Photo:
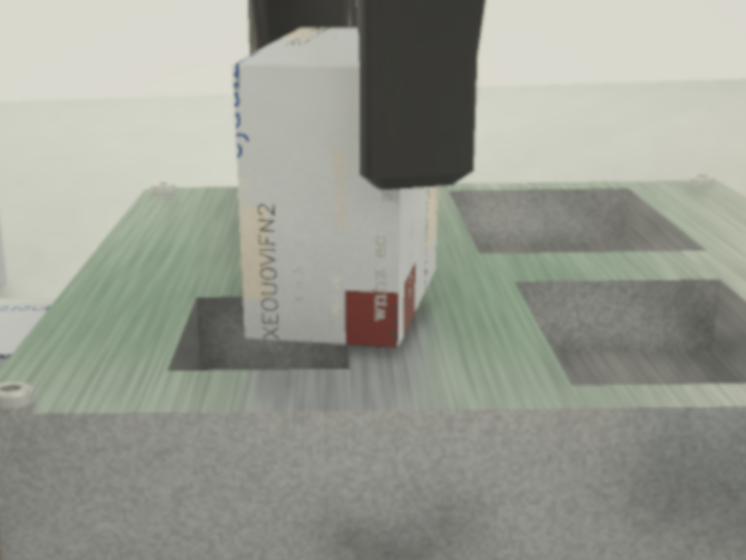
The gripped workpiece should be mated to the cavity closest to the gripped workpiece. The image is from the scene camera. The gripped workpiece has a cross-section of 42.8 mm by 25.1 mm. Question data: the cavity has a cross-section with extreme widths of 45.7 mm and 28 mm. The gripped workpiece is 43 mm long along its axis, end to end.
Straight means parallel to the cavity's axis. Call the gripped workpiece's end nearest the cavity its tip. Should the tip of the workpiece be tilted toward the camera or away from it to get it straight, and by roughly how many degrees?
Toward the camera, 4°
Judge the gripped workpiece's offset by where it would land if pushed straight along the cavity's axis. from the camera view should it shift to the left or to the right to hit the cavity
to the left
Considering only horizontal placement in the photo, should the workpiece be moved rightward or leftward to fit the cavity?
It should be moved leftward.
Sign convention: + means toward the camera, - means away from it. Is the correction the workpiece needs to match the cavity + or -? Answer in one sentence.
The correction is +.
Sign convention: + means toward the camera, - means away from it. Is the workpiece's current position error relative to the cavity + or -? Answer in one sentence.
The error is -.
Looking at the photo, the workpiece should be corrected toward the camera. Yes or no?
Yes
